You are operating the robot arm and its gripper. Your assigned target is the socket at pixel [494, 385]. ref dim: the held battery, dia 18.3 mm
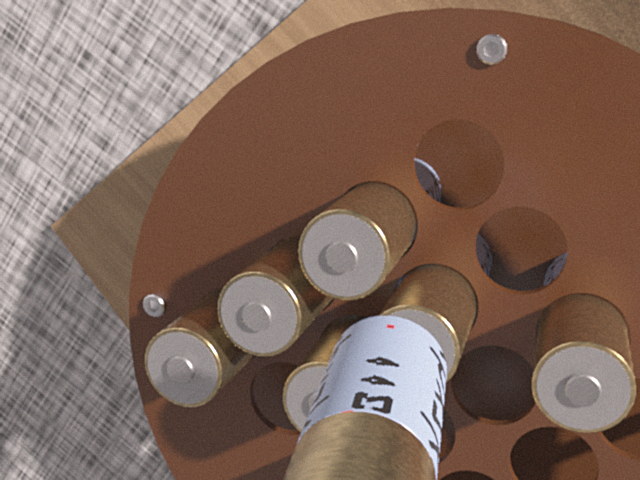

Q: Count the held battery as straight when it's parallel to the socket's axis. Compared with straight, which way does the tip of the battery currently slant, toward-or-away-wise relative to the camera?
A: Toward the camera
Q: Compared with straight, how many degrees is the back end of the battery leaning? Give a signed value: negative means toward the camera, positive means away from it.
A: +2°
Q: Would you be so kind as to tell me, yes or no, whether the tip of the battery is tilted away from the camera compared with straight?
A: No
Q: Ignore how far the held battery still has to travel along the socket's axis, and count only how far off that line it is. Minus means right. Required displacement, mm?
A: -19.3 mm
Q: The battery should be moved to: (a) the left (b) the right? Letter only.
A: b
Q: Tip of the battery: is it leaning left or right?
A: Left.
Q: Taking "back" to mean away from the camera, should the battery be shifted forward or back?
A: back
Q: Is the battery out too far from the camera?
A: No
